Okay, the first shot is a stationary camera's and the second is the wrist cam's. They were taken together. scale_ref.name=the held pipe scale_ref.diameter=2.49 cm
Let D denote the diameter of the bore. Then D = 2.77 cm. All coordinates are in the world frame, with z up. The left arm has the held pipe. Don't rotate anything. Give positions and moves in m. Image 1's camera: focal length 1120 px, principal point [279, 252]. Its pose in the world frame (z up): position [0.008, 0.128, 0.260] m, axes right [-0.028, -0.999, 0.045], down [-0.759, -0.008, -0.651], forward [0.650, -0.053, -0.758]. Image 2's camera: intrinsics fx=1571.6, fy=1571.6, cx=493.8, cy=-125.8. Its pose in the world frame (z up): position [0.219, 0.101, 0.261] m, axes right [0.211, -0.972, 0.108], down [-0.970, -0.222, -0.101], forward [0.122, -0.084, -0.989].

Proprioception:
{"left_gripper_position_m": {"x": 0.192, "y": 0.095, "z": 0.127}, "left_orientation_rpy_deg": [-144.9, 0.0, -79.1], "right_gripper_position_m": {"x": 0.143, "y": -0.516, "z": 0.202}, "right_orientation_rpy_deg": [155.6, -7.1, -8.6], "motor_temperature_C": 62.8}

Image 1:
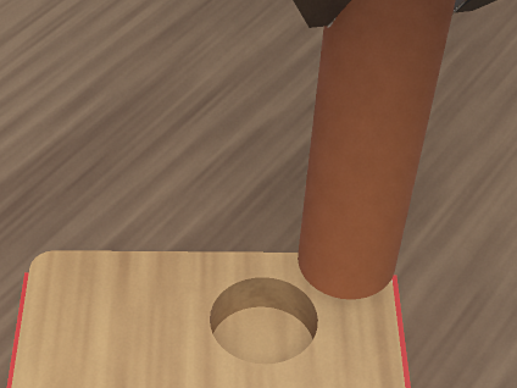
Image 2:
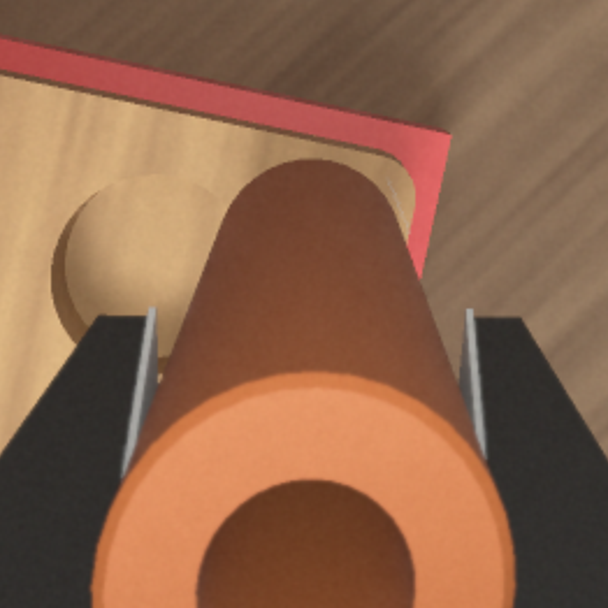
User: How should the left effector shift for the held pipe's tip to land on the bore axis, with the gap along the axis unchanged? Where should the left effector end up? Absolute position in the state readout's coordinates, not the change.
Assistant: {"x": 0.183, "y": 0.116, "z": 0.127}
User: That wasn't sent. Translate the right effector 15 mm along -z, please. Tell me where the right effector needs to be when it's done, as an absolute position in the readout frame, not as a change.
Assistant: {"x": 0.143, "y": -0.516, "z": 0.187}
